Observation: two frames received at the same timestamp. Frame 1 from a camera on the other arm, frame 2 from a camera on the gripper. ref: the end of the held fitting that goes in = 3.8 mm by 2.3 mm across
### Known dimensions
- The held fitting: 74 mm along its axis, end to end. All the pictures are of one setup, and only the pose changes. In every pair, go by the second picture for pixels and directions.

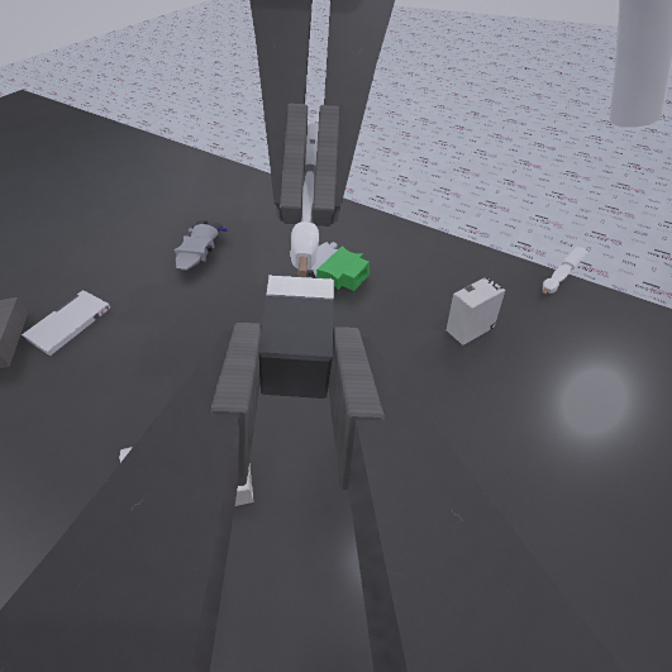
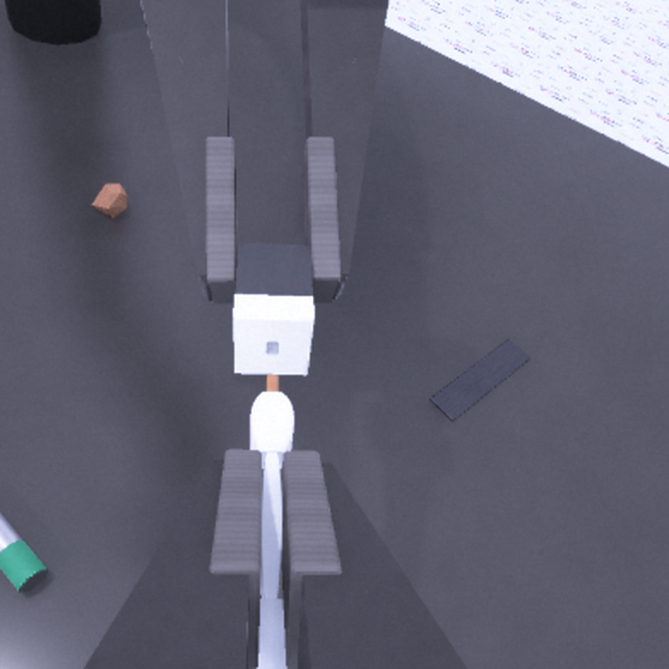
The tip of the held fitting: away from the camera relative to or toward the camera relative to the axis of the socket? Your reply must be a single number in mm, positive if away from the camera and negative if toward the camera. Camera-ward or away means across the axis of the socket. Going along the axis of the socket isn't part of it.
0.0

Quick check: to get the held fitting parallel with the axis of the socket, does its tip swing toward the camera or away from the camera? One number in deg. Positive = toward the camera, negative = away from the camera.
0
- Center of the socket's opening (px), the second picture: (272, 348)

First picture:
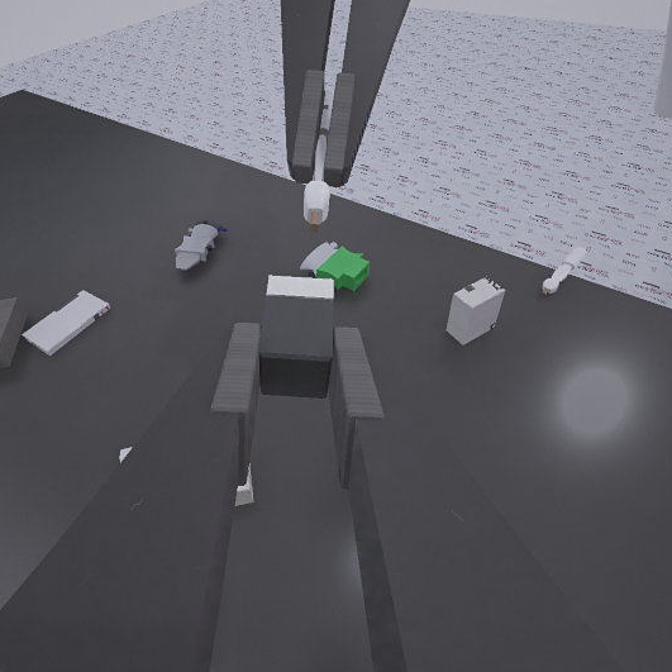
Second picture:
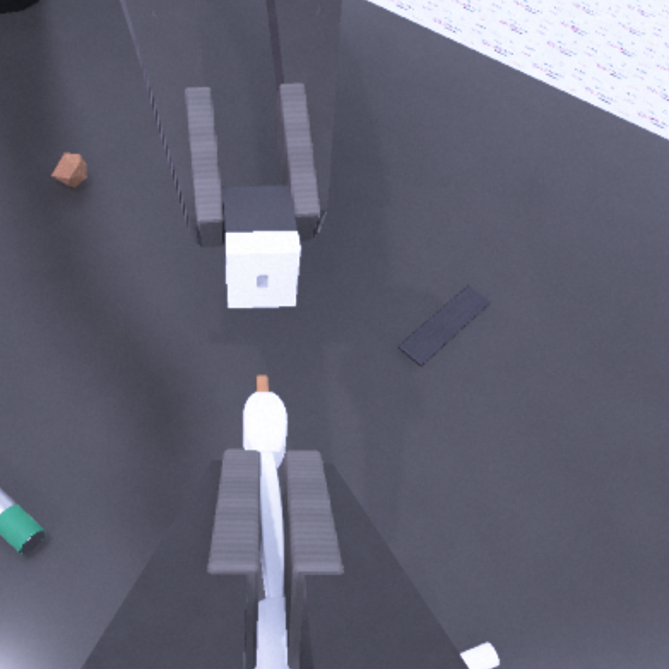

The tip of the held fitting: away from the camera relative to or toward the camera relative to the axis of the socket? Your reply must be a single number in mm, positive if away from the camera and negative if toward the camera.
-0.4

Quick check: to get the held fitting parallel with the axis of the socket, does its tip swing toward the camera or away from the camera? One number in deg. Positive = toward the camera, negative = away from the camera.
3
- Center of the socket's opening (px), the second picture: (263, 281)

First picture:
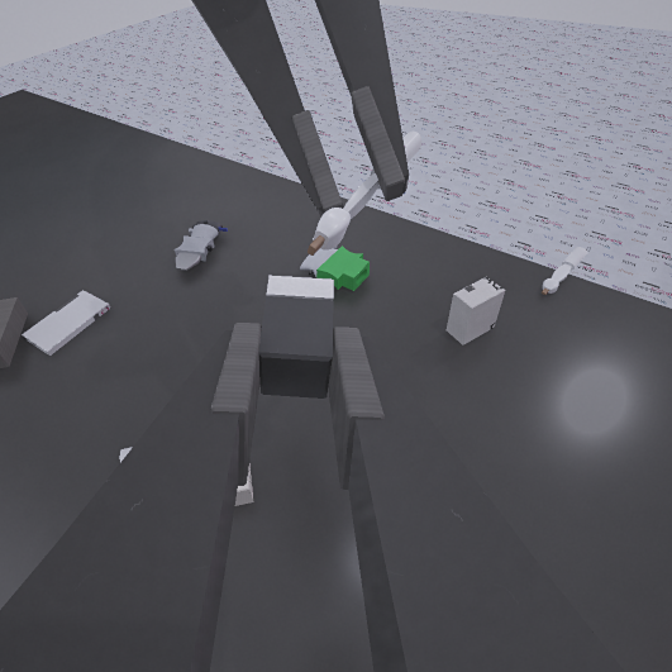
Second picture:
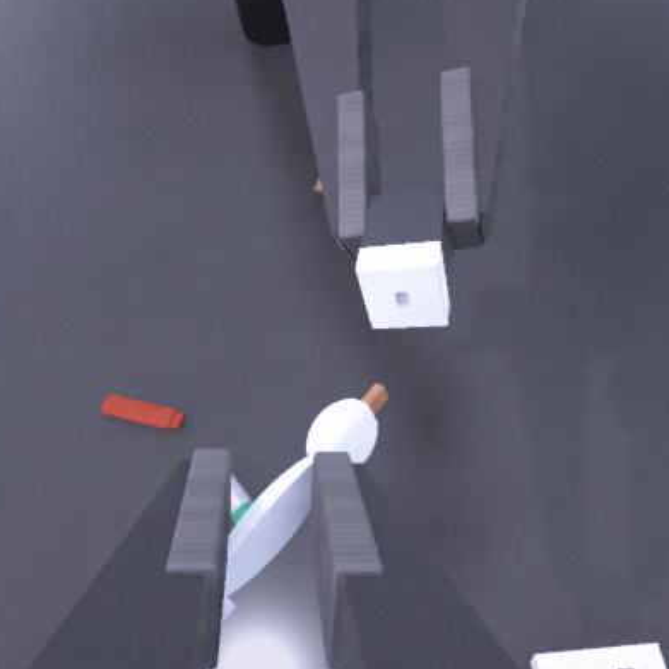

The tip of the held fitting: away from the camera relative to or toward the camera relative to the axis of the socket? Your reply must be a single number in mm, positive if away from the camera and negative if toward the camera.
2.9

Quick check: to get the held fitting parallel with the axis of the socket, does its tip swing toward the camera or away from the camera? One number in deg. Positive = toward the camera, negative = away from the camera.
-8
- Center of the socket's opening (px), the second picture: (402, 299)

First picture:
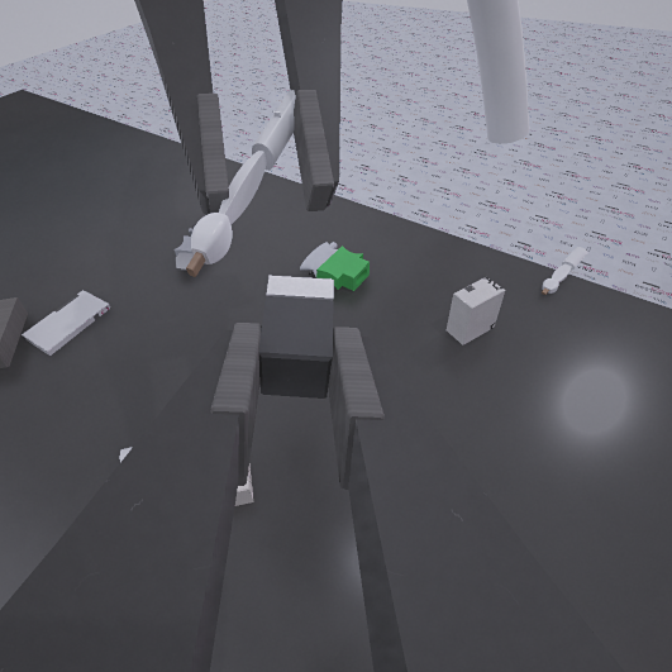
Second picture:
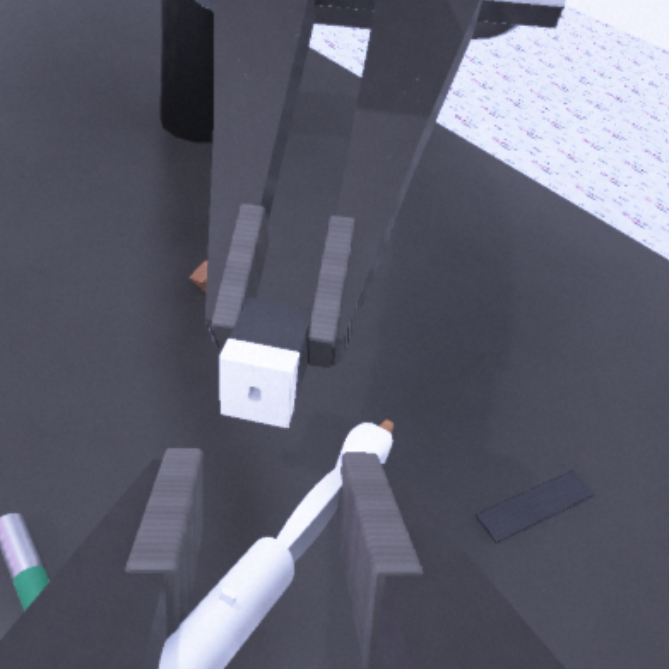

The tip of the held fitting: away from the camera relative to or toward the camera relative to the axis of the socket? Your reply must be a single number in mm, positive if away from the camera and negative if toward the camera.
-5.3

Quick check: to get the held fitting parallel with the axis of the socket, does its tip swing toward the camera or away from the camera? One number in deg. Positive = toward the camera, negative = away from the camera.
10
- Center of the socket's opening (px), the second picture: (254, 394)
